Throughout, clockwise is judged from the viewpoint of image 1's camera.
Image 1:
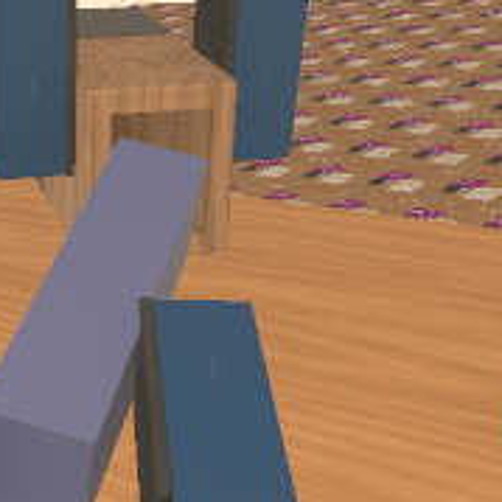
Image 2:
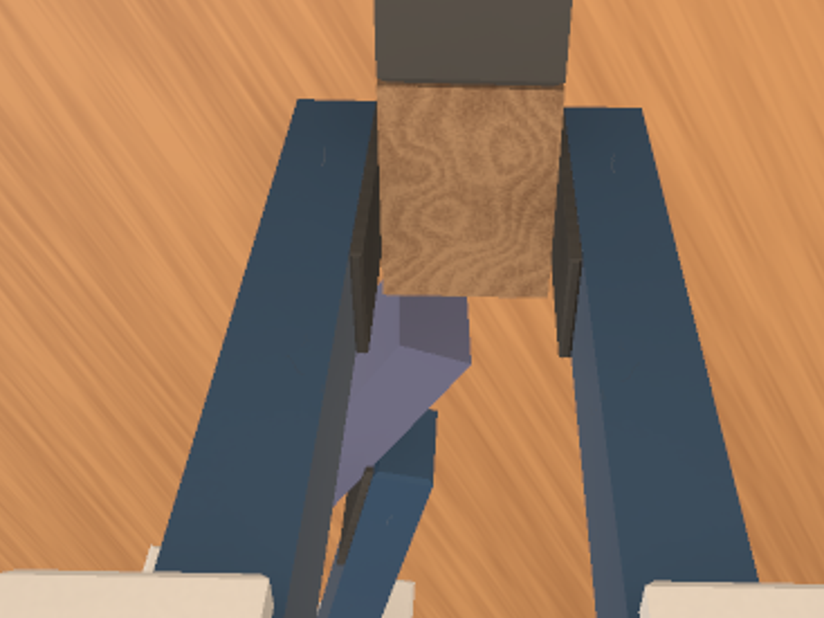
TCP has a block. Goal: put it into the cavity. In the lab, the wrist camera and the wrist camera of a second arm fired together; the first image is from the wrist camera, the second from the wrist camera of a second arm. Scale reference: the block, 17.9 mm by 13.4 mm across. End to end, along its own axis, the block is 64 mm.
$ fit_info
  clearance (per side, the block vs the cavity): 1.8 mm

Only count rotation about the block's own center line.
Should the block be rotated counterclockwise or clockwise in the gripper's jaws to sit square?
Counterclockwise
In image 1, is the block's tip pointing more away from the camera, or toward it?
Away
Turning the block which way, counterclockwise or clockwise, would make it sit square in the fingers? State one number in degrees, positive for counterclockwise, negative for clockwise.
6
